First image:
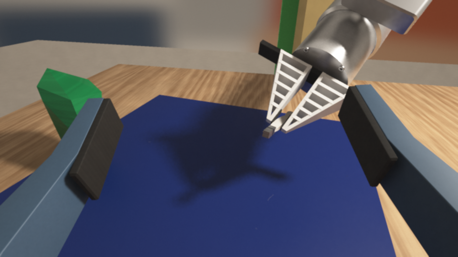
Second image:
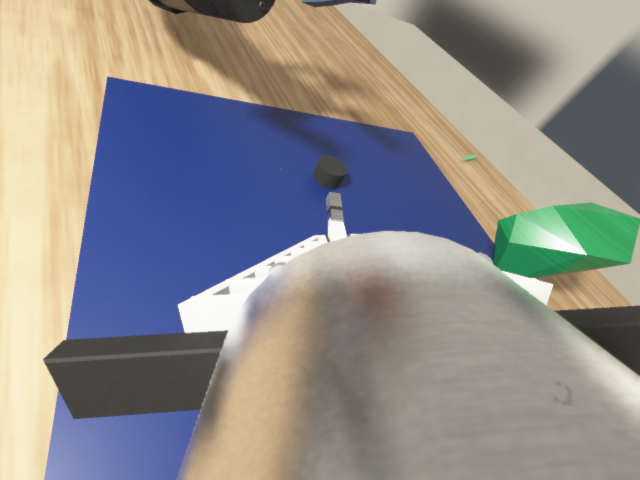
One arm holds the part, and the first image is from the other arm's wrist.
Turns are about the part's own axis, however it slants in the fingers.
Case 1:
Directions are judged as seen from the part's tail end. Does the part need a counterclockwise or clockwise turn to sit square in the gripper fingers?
Counterclockwise

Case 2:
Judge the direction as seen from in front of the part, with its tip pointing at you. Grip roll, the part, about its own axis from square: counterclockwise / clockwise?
Counterclockwise

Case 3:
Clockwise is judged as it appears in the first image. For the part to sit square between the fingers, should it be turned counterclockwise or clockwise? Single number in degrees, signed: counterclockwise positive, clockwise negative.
-15
